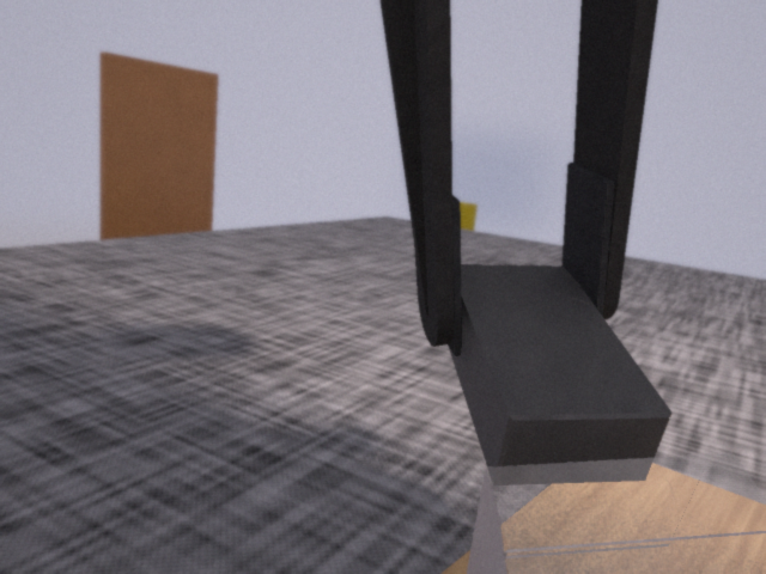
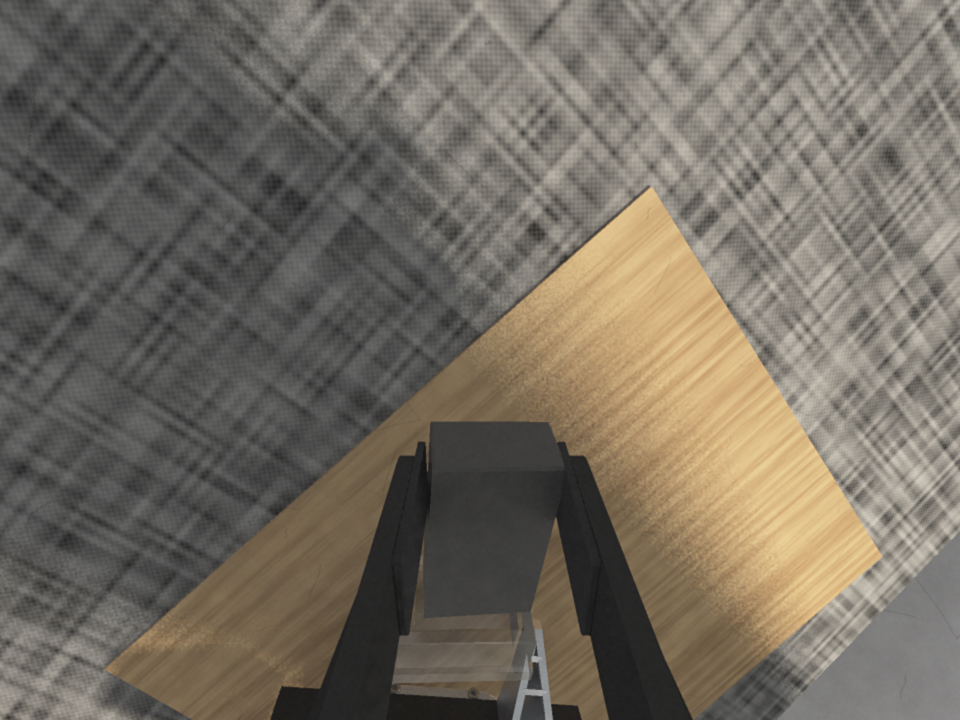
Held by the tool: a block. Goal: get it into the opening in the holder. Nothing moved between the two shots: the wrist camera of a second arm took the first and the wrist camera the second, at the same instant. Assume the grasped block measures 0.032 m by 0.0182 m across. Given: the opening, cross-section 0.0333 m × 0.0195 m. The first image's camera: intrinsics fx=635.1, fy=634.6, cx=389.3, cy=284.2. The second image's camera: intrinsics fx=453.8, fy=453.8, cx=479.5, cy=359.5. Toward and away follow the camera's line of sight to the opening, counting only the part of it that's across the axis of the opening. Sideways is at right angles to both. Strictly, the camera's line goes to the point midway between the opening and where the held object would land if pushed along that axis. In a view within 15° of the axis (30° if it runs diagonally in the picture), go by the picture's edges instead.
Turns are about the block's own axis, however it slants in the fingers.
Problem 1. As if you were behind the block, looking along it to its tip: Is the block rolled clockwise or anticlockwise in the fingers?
Anticlockwise
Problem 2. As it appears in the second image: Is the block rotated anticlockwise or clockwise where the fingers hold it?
Anticlockwise
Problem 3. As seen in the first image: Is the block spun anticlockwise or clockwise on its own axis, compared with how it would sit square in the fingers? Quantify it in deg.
7 degrees clockwise
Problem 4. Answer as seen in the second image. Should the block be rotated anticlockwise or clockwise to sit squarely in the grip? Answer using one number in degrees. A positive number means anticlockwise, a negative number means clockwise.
-7
